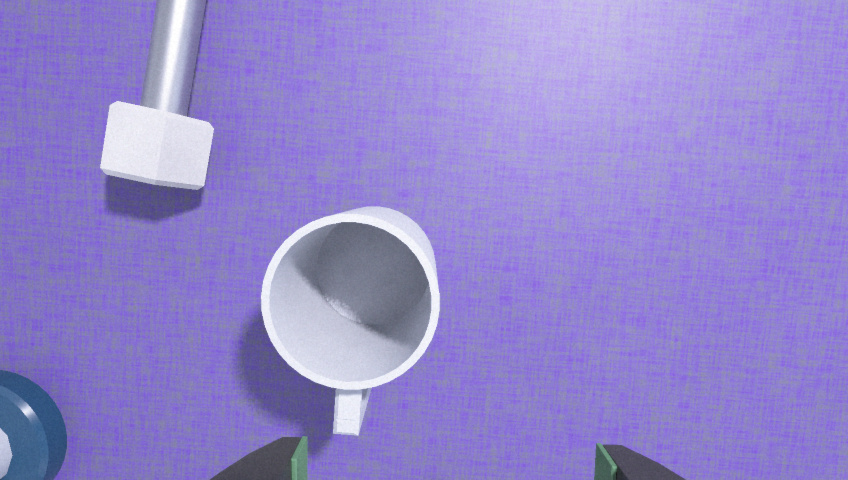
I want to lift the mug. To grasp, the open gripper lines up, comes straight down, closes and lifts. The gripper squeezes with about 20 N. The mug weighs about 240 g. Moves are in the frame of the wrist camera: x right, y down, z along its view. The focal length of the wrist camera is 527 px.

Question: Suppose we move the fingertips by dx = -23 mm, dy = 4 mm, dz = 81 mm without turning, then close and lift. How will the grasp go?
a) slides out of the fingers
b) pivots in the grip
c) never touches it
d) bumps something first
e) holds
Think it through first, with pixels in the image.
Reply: Open fingertips: (296, 399) and (492, 404)
Their height above the table: 81 mm
Way in: clear.
The fingers overlap it by 10 mm from their tips.
Width at the pads: 15 mm
Once gripped, the pads press on it head-on.
Weight: about 240 g
Center of mass: (365, 291), 49 mm horizontally from the middle of where it's gripped
The pads can hold that.
Answer: e

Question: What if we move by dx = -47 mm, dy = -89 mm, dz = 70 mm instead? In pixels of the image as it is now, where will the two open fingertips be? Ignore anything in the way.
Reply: (239, 205) and (443, 209)
